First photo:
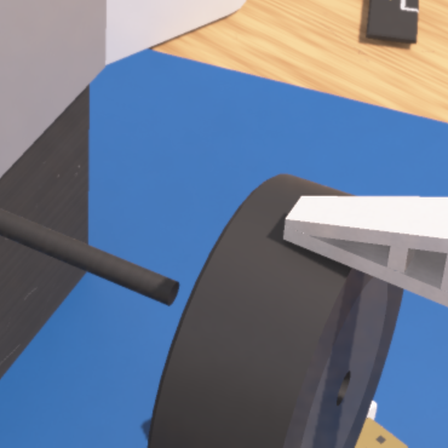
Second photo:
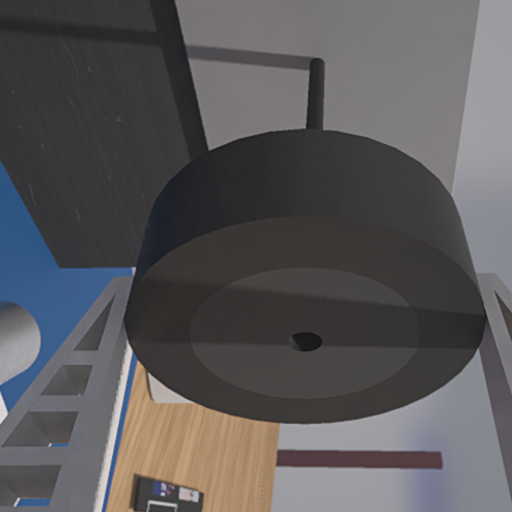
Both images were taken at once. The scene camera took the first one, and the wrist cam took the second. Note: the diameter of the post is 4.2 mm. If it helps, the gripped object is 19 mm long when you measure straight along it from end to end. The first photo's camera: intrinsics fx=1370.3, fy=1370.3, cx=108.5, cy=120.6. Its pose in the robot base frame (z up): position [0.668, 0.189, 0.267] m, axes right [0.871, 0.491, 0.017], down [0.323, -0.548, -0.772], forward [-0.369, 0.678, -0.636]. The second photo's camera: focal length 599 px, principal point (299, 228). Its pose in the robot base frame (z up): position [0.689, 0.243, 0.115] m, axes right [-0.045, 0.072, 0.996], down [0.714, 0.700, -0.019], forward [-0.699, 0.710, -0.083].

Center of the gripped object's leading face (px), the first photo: (228, 343)
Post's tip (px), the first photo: (173, 293)
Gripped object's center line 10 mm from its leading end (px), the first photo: (287, 367)
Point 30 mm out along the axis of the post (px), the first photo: (349, 367)
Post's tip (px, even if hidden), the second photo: (310, 224)
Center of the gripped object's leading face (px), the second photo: (304, 252)
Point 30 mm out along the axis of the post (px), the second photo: (304, 353)
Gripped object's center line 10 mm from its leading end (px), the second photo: (304, 296)
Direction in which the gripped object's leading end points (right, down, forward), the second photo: [0.00, -0.71, 0.70]
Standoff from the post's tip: 12.0 mm
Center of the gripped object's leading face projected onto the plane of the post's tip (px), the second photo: (306, 207)
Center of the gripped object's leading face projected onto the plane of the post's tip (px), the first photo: (159, 314)
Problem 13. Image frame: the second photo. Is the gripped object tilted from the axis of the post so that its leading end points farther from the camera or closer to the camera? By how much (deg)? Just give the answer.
0 degrees
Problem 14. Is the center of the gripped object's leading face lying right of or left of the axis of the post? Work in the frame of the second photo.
Left
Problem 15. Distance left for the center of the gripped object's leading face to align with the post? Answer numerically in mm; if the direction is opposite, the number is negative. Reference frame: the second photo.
-0.9
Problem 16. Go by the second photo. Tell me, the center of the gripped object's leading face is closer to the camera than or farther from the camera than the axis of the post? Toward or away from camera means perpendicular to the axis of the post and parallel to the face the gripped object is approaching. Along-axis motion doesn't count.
Closer
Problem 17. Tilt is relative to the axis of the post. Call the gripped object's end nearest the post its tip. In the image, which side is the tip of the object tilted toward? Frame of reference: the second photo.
Left
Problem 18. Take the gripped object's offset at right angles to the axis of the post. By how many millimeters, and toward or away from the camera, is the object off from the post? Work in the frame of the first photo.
2.8 mm toward the camera.
